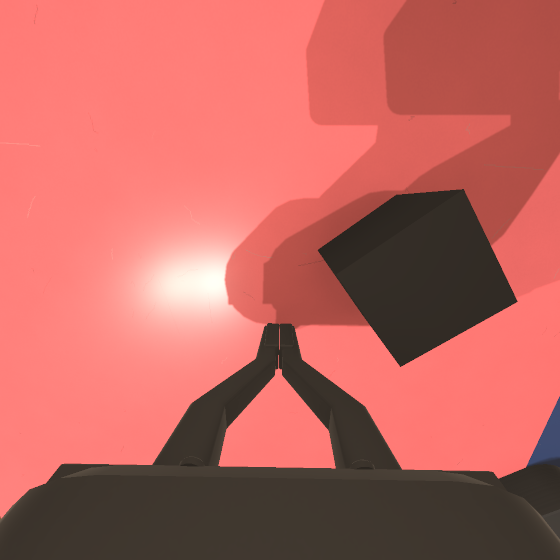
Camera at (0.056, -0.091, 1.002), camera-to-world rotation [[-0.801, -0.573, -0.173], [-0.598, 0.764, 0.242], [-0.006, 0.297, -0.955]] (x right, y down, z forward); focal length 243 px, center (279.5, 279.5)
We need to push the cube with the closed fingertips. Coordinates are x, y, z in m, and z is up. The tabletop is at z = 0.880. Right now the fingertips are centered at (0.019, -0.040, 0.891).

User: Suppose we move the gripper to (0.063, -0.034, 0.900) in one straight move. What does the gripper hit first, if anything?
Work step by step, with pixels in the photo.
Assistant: Path of the gripper's tip: (279, 334) to (192, 301)
Height above the table: 0.011 m to 0.020 m
Nothing is in the way.
Answer: Nothing

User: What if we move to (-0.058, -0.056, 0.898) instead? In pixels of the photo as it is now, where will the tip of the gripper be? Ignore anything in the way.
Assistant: (414, 395)

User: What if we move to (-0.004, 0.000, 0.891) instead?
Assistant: (269, 405)

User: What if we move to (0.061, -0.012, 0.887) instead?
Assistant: (182, 324)
